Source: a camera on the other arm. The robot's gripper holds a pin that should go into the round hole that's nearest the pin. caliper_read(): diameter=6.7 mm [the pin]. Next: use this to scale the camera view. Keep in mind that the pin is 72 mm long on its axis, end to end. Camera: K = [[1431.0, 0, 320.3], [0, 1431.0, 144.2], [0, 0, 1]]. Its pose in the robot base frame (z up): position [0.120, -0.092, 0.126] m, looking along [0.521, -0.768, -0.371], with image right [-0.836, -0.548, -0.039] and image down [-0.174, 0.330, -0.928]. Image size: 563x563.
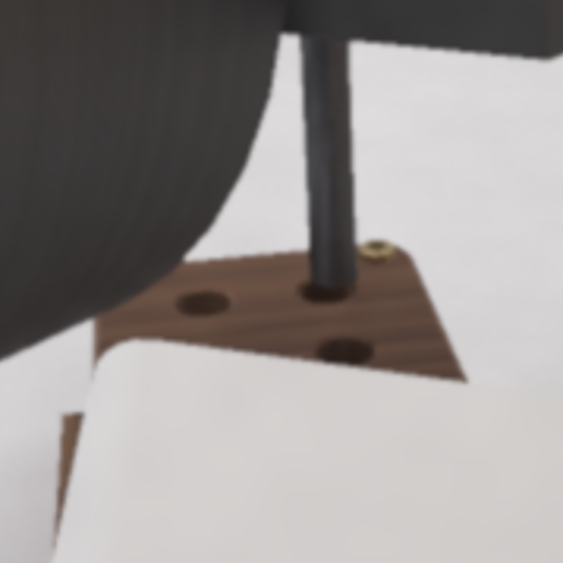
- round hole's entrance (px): (325, 289)
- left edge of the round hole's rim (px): (298, 290)
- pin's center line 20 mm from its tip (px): (328, 139)
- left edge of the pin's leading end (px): (309, 279)
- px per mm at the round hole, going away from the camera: 3.3
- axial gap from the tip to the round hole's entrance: 2.1 mm
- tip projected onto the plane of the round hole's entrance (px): (334, 291)
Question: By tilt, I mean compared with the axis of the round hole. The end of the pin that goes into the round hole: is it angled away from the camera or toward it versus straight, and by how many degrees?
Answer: Toward the camera, 6°
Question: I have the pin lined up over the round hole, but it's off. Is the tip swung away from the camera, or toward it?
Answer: Toward the camera.
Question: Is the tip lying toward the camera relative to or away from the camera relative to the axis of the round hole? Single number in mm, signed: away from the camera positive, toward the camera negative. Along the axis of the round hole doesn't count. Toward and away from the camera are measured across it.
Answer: -0.8
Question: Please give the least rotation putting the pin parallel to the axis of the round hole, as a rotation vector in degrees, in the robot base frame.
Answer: [-5, -4, 0]
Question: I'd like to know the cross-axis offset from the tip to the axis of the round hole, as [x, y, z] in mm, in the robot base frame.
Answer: [1.4, 0.0, 0.0]
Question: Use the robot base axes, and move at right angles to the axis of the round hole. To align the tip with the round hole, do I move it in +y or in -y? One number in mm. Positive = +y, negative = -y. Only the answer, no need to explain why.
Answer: 0.0
